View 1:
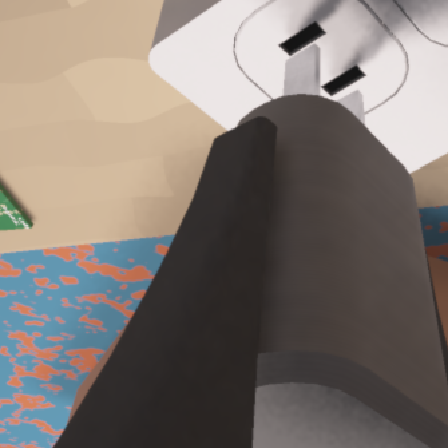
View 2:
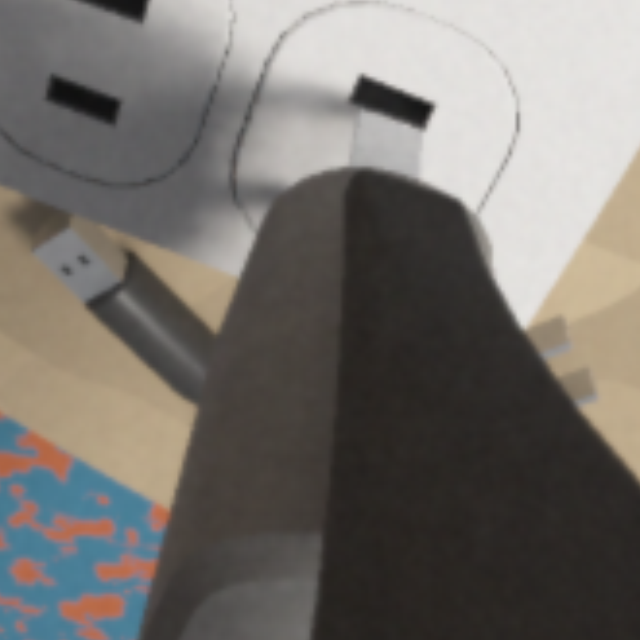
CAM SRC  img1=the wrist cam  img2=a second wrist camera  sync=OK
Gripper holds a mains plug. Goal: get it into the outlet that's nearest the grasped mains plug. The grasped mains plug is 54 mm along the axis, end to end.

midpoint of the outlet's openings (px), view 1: (323, 60)
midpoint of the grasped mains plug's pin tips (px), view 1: (324, 76)
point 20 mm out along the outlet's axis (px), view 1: (334, 146)
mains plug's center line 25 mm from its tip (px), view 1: (326, 196)
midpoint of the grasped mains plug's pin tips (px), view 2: (365, 175)
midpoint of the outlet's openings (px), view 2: (369, 153)
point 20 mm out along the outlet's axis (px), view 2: (343, 271)
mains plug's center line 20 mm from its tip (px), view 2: (346, 315)
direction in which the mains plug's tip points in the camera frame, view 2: [0.11, -0.63, 0.77]
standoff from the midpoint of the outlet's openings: 4 mm
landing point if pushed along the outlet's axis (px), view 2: (370, 154)
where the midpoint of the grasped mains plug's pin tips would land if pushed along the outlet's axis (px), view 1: (322, 60)
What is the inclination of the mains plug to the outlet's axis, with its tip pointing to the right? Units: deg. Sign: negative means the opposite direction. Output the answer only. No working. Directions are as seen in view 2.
-2
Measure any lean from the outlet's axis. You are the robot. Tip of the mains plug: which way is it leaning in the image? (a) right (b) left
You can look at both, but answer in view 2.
b
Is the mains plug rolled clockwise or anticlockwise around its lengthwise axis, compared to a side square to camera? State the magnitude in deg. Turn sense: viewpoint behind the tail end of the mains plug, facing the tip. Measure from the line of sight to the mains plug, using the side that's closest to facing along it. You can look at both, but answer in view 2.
14° clockwise
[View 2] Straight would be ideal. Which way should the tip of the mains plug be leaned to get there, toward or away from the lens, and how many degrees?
Away from the lens, 4°
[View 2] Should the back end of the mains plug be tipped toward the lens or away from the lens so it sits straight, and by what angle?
Toward the lens, 4°
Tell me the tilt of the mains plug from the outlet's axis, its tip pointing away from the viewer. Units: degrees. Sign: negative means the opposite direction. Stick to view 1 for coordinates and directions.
+1
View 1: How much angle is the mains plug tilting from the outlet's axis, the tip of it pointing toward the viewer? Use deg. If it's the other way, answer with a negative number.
-1
